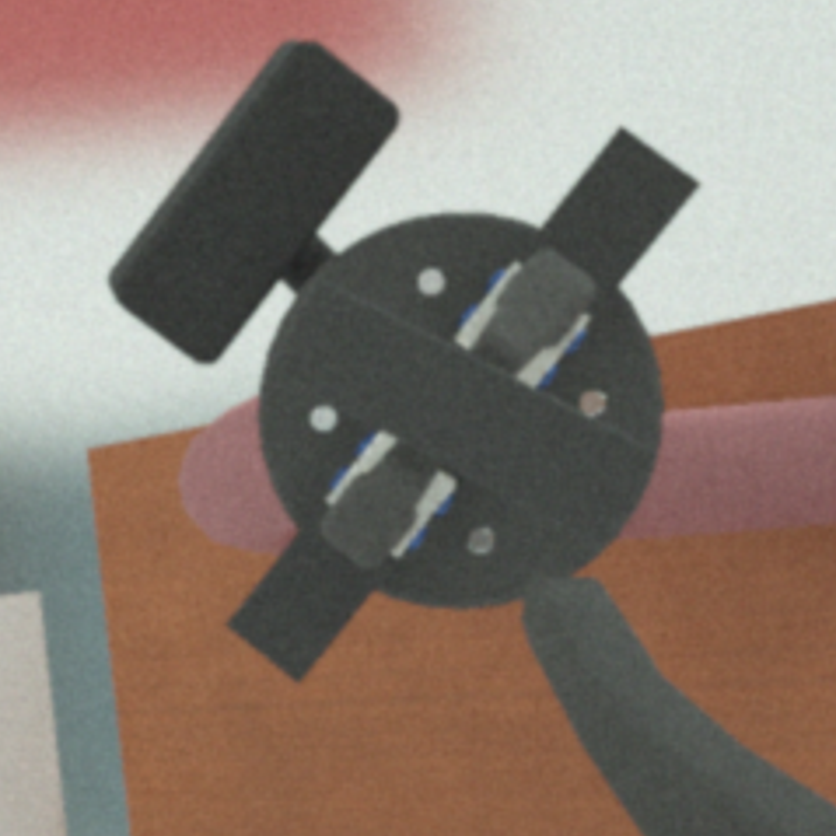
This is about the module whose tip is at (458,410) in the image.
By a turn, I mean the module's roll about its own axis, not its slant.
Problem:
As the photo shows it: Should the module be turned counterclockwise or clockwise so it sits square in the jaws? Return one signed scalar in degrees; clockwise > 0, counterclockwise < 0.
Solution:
10
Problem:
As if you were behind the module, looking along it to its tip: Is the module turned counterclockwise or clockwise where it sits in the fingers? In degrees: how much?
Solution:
Clockwise, 10°
